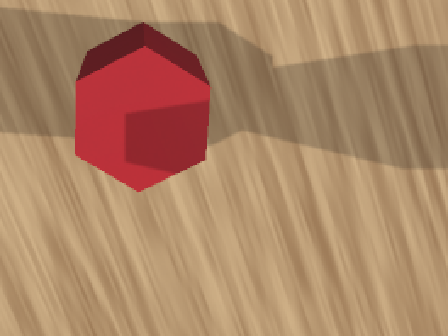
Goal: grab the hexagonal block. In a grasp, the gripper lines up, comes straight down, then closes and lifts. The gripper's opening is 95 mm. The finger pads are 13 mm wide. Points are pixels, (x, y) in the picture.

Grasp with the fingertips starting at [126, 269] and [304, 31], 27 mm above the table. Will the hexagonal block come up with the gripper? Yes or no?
No
